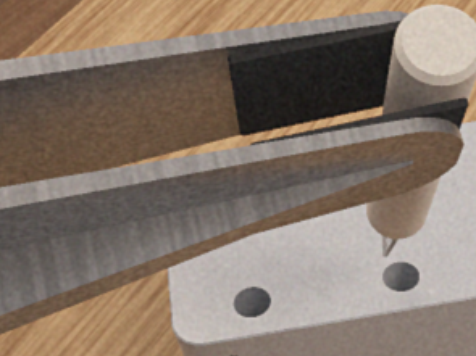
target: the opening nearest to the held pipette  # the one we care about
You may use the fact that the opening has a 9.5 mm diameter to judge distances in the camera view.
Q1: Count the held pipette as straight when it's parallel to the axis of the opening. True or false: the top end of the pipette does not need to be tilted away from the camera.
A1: False
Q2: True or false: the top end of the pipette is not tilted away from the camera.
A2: True
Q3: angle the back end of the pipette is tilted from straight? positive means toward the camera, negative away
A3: +19°
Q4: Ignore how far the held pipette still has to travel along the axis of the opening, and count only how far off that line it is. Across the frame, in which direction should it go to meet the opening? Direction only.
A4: right
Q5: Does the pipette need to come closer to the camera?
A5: No.
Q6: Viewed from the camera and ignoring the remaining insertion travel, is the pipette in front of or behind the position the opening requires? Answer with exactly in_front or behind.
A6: in_front
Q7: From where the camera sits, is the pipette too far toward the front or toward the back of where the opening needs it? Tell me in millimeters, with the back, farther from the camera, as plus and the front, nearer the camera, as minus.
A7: -0.9 mm
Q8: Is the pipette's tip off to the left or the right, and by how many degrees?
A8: The left, 6°
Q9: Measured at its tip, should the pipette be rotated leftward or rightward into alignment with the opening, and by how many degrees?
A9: Rightward, 6°
